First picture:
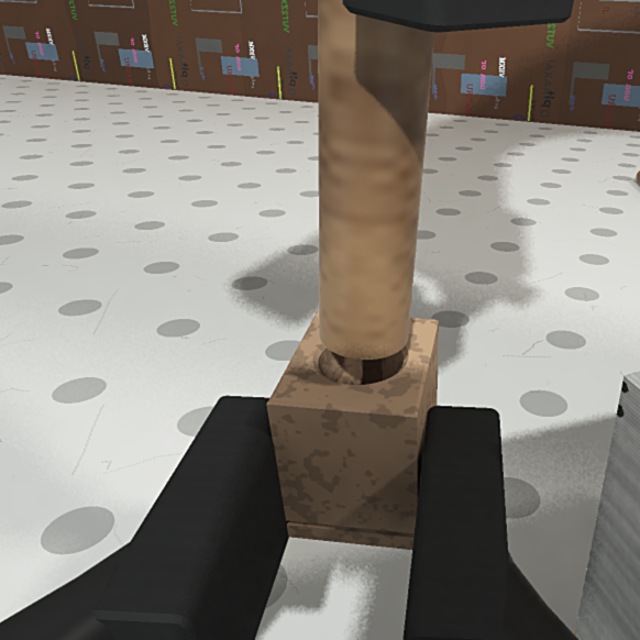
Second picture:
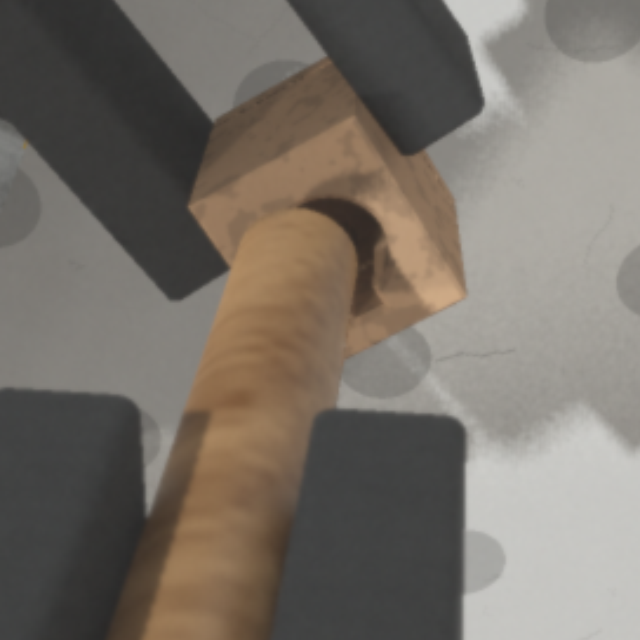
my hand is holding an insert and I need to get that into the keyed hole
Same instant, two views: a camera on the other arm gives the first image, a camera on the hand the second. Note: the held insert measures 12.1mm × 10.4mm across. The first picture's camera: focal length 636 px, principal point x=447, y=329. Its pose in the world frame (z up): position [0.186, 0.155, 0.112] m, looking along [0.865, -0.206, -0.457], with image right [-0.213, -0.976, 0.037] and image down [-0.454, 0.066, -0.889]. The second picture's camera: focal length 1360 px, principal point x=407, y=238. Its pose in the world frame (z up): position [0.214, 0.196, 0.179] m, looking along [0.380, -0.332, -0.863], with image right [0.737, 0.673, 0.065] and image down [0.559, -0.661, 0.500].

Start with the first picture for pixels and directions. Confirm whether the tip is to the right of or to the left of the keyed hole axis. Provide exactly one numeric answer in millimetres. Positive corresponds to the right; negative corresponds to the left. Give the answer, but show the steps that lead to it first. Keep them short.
Tip at x=364, y=333, keyed hole at x=361, y=355
Gap along the axis ≈ 5.4 mm
Pushed straight in, it lands at x=366, y=370
Its miss has a component of 4.5 px to the right
Scale that way ≈ 8.13 px/mm
Offset = 4.5 / 8.13 = 0.6 mm
Answer: 0.6
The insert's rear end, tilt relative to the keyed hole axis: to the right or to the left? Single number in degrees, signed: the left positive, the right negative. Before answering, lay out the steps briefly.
Tip at x=364, y=333
30 mm back along its center line: x=375, y=62
If it were straight, that would be at x=348, y=60
The difference has a component of 26.4 px to the right
At about 10.96 px/mm, that's 26.4 / 10.96 = 2.4 mm
Its rear end leans asin(2.4 / 30) = 5° that way, so its tip points to the left
Answer: -5
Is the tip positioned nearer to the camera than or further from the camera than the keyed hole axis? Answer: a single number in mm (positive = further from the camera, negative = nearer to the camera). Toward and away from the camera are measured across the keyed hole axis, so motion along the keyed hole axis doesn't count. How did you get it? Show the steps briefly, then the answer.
The first picture: tip at x=364, y=333, keyed hole at x=361, y=355
The second picture: tip at x=297, y=262, keyed hole at x=330, y=254
Let g be the gap along the axis, d the offset away from the first picture's camera, and s the offset to the right in the first picture
s ≈ 0.6 mm
In the first picture it looks 2.6 mm out along the axis: 0.82 g + 0.57 d = 2.6
In the second picture it looks -2.8 mm across the axis (right is positive): 0.75 d - 0.66 s = -2.8
Solving: g = 5.4 mm, d = -3.2 mm
Answer: -3.2
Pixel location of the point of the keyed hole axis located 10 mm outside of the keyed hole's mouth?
x=356, y=286
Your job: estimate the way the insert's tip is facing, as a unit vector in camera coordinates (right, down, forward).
[-0.11, 0.83, 0.54]
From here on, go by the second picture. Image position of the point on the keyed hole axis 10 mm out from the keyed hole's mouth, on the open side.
x=326, y=306
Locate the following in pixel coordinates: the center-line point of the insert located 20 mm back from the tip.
x=264, y=392
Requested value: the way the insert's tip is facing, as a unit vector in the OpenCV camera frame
[0.05, -0.46, 0.88]
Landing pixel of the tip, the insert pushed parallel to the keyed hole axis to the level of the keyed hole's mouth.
x=300, y=235
